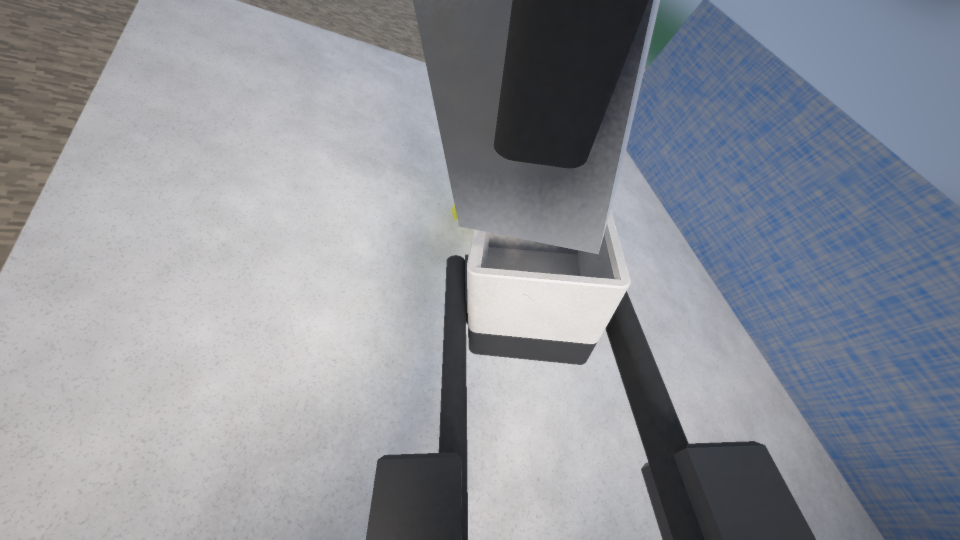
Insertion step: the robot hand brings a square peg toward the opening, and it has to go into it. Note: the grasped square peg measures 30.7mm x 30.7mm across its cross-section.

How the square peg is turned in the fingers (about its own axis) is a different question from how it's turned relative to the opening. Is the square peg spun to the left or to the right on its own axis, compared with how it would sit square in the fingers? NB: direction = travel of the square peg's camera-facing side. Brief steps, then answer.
Across its tip, its midline runs from (485, 189) to (611, 208)
Square in the fingers, that would run from (480, 199) to (611, 196)
So it's rolled about 17° to the left
Answer: Left

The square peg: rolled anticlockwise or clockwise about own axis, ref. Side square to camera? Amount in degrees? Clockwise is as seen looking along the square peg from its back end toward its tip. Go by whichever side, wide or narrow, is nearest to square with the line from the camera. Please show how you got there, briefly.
Across its tip, its midline runs from (485, 189) to (611, 208)
Square to the camera, that would run from (480, 198) to (611, 197)
So it's rolled about 15° clockwise
Answer: Clockwise, 15°

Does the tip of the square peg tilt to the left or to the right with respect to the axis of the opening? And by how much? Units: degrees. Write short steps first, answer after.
Tip at (543, 197)
10 mm back along its center line: (545, 159)
If it were straight, that would be at (551, 159)
The difference has a component of 5.9 px to the left
At about 4.65 px/mm, that's 5.9 / 4.65 = 1.3 mm
Its back end leans asin(1.3 / 10) = 7° that way, so its tip points to the right
Answer: Right, 7°

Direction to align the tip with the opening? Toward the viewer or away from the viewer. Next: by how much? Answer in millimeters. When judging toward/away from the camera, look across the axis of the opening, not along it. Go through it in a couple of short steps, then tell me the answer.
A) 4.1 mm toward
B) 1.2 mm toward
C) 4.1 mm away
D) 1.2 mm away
Tip at (543, 197), opening at (545, 226)
Gap along the axis ≈ 9.6 mm
Pushed straight in, it lands at (538, 228)
Its miss has a component of 3.0 px toward the viewer
Scale that way ≈ 2.45 px/mm
Offset = 3.0 / 2.45 = 1.2 mm
Answer: D

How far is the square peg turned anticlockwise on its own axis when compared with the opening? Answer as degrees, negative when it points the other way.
-18

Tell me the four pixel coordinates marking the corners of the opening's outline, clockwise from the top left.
(491, 188), (597, 196), (615, 276), (480, 264)

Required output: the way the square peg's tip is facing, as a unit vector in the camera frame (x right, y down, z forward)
[0.11, 0.68, 0.73]
